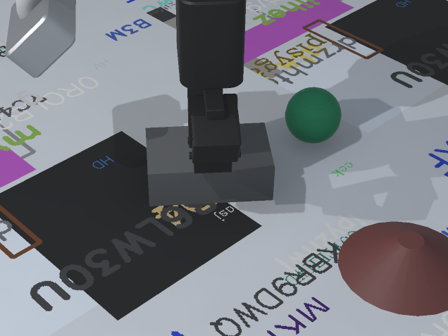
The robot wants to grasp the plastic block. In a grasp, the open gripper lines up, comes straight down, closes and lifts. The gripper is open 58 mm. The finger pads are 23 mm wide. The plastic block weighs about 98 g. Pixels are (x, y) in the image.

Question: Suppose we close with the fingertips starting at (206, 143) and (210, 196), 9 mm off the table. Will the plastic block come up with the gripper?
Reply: Yes.
